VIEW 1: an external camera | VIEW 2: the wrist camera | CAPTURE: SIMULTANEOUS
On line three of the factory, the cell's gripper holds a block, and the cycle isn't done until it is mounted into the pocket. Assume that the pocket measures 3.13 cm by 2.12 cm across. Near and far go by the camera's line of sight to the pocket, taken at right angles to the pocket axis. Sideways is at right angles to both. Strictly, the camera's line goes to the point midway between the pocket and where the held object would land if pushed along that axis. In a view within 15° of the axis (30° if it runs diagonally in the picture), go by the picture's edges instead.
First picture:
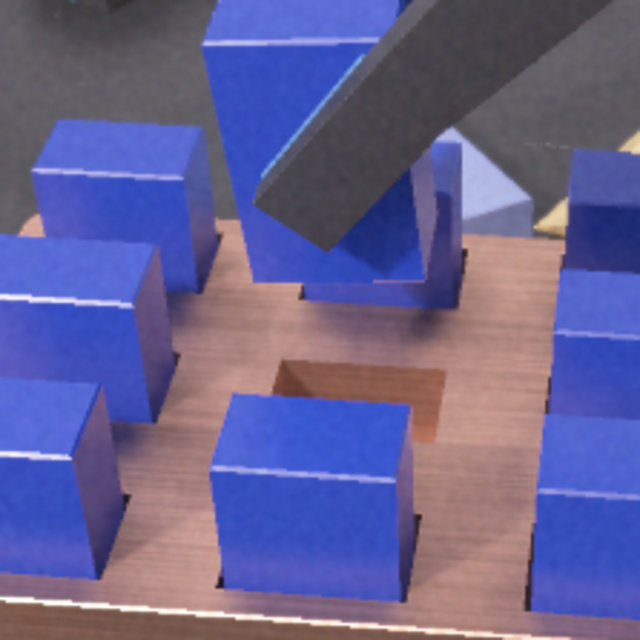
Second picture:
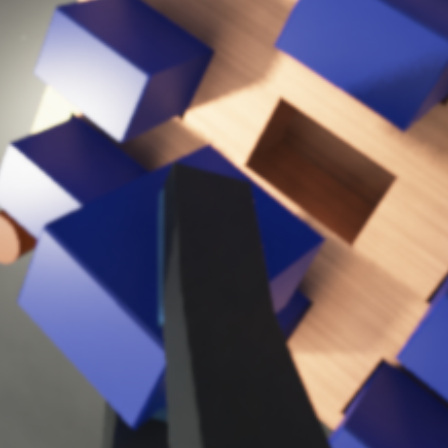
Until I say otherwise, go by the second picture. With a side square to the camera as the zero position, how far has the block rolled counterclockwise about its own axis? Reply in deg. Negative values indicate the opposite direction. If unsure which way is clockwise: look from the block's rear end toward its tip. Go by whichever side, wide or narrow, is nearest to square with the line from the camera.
+22
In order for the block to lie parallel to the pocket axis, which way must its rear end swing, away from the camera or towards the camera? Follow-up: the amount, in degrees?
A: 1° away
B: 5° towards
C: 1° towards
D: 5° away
B
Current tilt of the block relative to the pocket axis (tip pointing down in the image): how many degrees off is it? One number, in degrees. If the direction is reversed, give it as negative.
+3
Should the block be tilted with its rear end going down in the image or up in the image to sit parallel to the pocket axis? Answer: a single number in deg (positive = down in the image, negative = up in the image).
+3
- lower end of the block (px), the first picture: (347, 249)
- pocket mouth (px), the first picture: (355, 399)
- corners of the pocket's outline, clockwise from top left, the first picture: (281, 358), (447, 369), (434, 443), (260, 431)
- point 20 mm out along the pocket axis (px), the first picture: (351, 310)
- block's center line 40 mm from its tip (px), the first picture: (312, 38)
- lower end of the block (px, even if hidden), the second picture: (248, 222)
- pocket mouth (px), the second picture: (316, 170)
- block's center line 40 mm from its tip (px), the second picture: (109, 312)
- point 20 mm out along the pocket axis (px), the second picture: (277, 201)
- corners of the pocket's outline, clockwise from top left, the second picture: (280, 95), (398, 176), (351, 247), (242, 165)
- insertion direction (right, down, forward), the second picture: [0.57, -0.24, 0.79]
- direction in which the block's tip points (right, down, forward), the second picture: [0.65, -0.24, 0.72]
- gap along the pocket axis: 32 mm
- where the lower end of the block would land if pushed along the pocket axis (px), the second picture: (315, 170)
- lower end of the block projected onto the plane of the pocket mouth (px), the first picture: (355, 399)
